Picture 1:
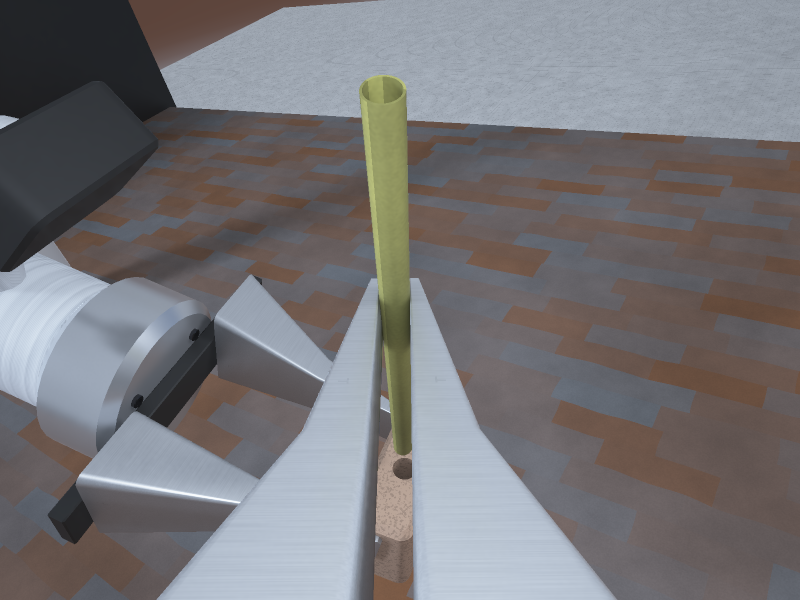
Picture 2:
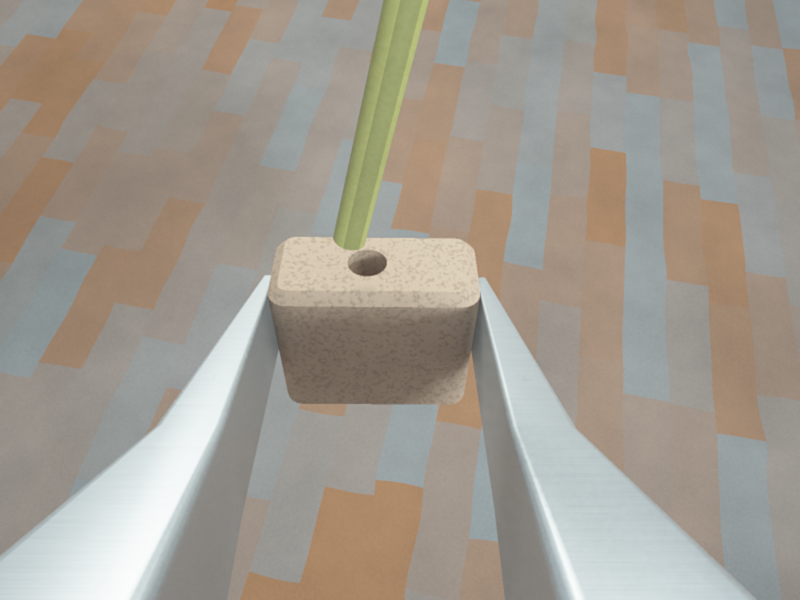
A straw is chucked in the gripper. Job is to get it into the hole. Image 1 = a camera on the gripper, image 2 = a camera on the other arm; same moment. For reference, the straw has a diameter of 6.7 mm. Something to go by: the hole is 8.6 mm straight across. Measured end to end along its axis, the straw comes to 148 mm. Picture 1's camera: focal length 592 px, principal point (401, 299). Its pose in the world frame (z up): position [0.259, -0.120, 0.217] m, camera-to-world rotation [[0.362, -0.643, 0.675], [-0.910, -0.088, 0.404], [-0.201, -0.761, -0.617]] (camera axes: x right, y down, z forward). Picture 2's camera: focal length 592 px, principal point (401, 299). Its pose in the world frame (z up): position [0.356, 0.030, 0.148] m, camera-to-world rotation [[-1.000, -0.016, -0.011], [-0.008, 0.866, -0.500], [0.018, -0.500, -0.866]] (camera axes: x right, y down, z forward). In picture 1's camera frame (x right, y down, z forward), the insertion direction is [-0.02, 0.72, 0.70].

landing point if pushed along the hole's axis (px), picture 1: (402, 458)
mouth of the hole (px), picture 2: (367, 262)
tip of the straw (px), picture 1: (403, 446)
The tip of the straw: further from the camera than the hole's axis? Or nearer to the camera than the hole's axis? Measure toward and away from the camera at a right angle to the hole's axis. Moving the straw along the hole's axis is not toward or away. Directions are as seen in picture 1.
further
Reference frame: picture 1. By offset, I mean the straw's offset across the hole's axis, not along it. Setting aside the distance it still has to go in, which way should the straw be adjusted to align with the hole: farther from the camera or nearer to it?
Nearer
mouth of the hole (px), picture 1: (404, 468)
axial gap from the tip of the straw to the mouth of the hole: 8.3 mm
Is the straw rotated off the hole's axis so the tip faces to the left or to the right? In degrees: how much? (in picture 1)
2° right
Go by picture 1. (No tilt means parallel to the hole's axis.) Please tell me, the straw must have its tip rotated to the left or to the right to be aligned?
To the left.
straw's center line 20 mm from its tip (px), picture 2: (369, 154)
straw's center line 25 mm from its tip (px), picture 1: (401, 419)
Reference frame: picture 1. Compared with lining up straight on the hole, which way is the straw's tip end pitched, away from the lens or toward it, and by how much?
Away from the lens, 13°
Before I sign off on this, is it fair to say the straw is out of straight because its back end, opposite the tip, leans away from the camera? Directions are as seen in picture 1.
No
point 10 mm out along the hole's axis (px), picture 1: (405, 453)
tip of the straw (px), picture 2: (349, 239)
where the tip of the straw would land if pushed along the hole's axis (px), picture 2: (350, 269)
